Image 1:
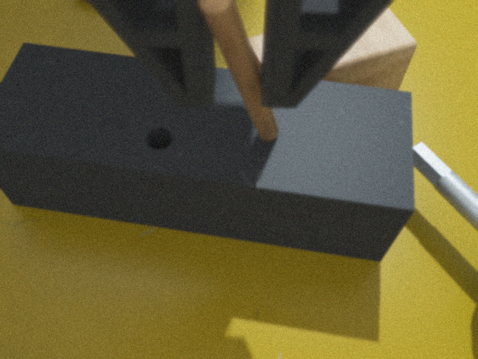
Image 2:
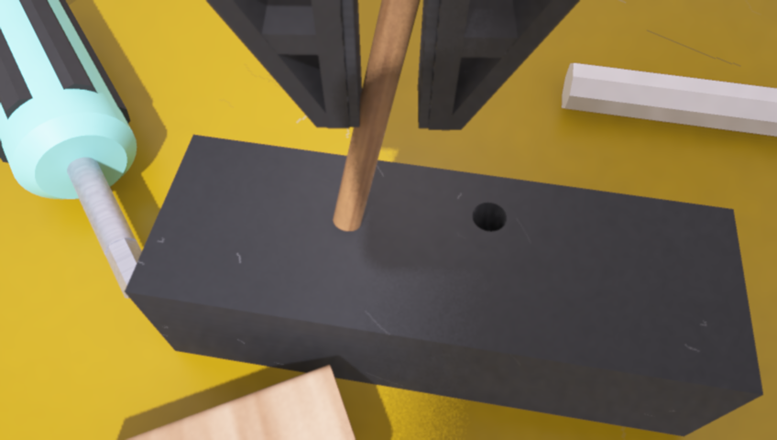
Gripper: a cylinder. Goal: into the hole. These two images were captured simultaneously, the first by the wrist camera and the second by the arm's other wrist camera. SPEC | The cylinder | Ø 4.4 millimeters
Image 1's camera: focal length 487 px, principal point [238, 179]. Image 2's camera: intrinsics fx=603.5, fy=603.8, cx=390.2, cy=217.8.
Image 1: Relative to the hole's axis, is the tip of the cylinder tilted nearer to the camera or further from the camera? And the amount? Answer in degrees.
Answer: Further, 14°

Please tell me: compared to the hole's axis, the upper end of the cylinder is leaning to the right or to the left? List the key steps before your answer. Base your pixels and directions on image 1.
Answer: Tip at [268, 131]
30 mm back along its center line: [239, 57]
If it were straight, that would be at [279, 14]
The difference has a component of 44.5 px to the left
At about 6.41 px/mm, that's 44.5 / 6.41 = 6.9 mm
Its upper end leans asin(6.9 / 30) = 13° that way, so its tip points to the right
So: Left
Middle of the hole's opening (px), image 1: [159, 138]
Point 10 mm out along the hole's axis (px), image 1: [152, 107]
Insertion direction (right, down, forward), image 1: [-0.01, 0.53, 0.85]
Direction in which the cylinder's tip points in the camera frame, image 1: [0.20, 0.28, 0.94]
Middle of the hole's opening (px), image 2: [489, 216]
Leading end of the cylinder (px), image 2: [347, 221]
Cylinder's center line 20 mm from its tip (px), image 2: [372, 116]
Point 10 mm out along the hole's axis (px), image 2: [499, 180]
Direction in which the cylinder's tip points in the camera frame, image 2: [-0.22, 0.72, 0.66]
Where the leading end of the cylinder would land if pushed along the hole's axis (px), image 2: [347, 224]
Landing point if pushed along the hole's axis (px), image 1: [268, 133]
